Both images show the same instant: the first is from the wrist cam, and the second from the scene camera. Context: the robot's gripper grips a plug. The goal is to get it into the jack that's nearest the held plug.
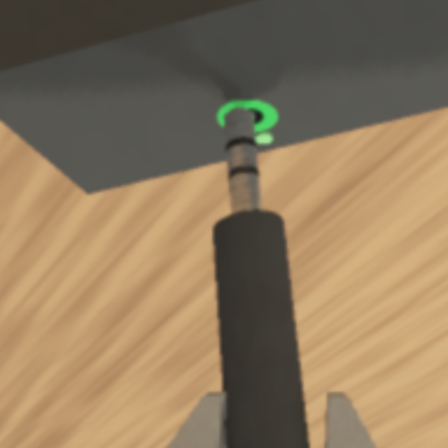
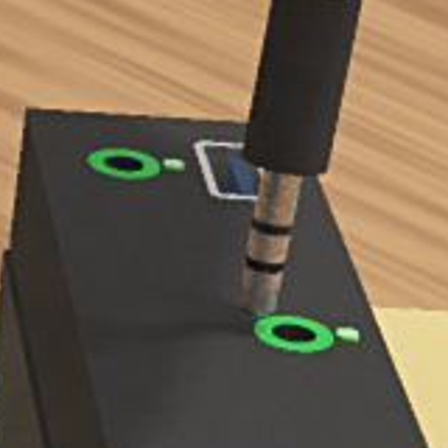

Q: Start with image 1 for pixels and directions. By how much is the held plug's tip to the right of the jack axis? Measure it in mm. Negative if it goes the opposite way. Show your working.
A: Tip at [238, 112], jack at [247, 116]
Gap along the axis ≈ 1.7 mm
Pushed straight in, it lands at [238, 99]
Its miss has a component of 9.5 px left
Scale that way ≈ 8.53 px/mm
Offset = 9.5 / 8.53 = 1.1 mm
Answer: -1.1

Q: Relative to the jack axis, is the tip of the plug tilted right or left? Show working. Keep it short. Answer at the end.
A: Tip at [238, 112]
30 mm back along its center line: [262, 383]
If it were straight, that would be at [227, 384]
The difference has a component of 35.0 px right
At about 10.53 px/mm, that's 35.0 / 10.53 = 3.3 mm
Its tail end leans asin(3.3 / 30) = 6° that way, so its tip points left
Answer: left

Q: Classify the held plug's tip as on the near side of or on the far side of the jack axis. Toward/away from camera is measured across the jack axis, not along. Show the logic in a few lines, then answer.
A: Image 1: tip at [238, 112], jack at [247, 116]
Image 2: tip at [254, 311], jack at [293, 333]
Let g be the gap along the axis, d the offset away from image 1's camera, and s the offset to the right in image 1
s ≈ -1.1 mm
In image 1 it looks -0.4 mm out along the axis: 0.84 g + 0.54 d = -0.4
In image 2 it looks -3.7 mm across the axis (right is positive): 0.97 d + 0.23 s = -3.7
Solving: g = 1.8 mm, d = -3.6 mm
Answer: near side

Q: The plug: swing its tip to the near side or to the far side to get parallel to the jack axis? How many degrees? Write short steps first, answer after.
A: If it were straight, the plug would be seen about 57° from end-on
It's seen about 58° from end-on
Its tail end leans 58 - 57 = 1° to the far side, so its tip points to the near side
Answer: far side, 1 deg
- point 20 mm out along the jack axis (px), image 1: [242, 280]
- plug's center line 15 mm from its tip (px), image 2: [286, 151]
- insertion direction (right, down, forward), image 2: [-0.08, 0.88, 0.46]
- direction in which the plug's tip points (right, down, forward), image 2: [-0.14, 0.92, 0.37]
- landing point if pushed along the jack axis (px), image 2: [251, 328]

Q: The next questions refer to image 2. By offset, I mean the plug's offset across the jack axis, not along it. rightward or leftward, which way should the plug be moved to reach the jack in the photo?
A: rightward

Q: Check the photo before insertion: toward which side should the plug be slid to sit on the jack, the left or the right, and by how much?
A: The right, 3.7 mm
